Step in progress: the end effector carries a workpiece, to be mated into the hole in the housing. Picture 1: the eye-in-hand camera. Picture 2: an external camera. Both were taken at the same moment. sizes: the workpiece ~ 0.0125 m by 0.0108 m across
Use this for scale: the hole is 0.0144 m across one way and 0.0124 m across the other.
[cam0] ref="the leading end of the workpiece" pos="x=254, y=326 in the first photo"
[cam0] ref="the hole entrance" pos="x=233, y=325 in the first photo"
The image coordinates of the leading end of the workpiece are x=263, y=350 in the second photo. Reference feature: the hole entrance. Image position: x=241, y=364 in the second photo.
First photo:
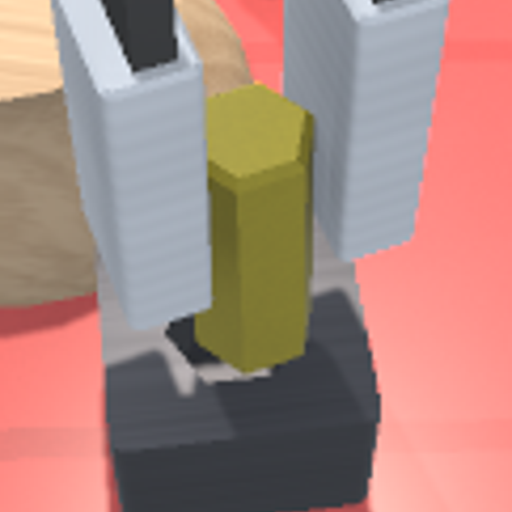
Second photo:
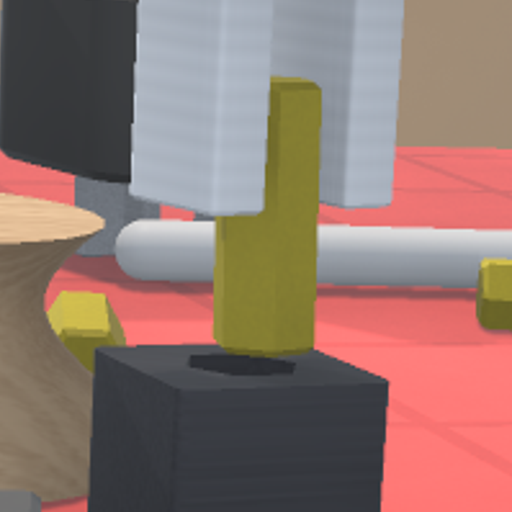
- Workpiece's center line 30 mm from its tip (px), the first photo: x=248, y=139
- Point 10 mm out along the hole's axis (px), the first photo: x=232, y=273
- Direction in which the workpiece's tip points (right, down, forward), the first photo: [-0.02, 0.63, 0.78]
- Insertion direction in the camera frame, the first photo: [-0.04, 0.60, 0.80]
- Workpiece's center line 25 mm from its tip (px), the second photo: x=268, y=134
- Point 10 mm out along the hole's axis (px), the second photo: x=245, y=279
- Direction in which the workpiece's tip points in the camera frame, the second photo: [-0.05, 0.97, 0.23]
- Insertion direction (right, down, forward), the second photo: [-0.08, 0.96, 0.25]
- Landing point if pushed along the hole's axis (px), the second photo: x=262, y=366
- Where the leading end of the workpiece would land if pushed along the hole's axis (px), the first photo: x=254, y=336
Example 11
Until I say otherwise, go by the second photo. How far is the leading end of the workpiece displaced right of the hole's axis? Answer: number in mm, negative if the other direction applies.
2.4
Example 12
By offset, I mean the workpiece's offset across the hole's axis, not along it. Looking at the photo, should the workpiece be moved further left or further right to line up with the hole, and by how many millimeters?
Further left, 2.4 mm
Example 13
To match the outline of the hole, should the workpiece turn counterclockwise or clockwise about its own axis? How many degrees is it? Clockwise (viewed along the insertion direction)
Clockwise, 14°
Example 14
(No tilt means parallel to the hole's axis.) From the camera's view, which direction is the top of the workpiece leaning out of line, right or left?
Left
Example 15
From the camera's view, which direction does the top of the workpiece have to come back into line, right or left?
Right
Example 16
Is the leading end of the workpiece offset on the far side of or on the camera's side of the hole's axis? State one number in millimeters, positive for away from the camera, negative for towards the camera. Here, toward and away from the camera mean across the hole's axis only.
-0.5
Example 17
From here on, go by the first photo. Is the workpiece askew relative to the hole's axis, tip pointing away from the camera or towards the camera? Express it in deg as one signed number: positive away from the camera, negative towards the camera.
-2
